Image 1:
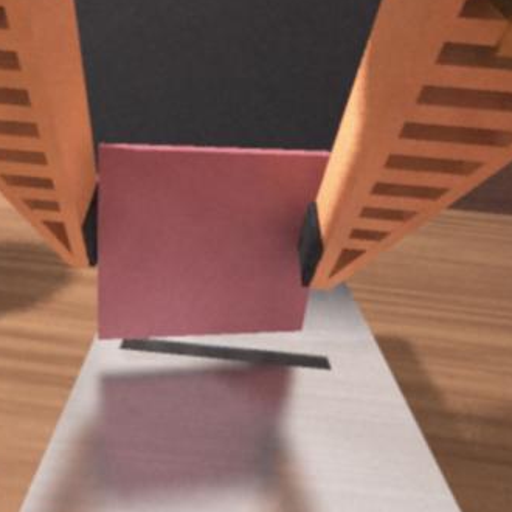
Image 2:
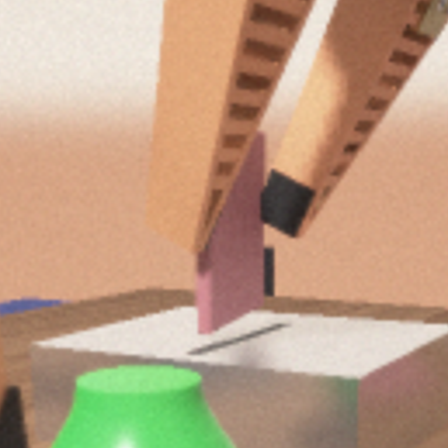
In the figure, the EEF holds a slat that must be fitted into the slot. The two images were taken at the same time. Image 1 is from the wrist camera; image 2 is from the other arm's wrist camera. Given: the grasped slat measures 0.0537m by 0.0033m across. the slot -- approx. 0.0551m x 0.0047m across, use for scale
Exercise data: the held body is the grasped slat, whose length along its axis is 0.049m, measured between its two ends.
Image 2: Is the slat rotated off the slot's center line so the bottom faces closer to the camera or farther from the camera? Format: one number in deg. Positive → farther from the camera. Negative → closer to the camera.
0
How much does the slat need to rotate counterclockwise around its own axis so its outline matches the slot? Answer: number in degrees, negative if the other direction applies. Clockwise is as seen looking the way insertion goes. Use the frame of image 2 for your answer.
-13
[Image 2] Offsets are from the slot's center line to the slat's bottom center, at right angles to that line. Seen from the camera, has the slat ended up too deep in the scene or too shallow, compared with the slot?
Too shallow
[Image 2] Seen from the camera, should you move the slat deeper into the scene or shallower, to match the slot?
Deeper
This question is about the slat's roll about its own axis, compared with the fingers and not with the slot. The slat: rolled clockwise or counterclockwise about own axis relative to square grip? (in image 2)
counterclockwise
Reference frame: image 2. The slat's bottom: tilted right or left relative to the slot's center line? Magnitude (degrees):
0°
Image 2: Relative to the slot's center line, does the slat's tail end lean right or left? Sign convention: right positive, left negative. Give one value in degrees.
0
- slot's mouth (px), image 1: (223, 352)
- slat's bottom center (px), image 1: (202, 332)
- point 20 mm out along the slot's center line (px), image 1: (231, 287)
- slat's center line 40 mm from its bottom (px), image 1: (217, 187)
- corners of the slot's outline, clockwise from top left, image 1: (123, 336), (326, 356), (330, 369), (119, 348)
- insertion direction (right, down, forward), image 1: [-0.07, 0.94, 0.35]
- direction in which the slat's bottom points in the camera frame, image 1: [-0.08, 0.94, 0.35]
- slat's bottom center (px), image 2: (234, 318)
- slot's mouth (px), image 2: (244, 336)
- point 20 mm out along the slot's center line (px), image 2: (243, 264)
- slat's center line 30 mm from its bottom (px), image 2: (233, 204)
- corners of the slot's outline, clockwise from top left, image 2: (183, 353), (280, 322), (295, 323), (199, 355)
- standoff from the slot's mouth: 6.1 mm
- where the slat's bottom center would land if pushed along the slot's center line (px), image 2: (234, 340)
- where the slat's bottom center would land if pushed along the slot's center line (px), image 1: (201, 351)
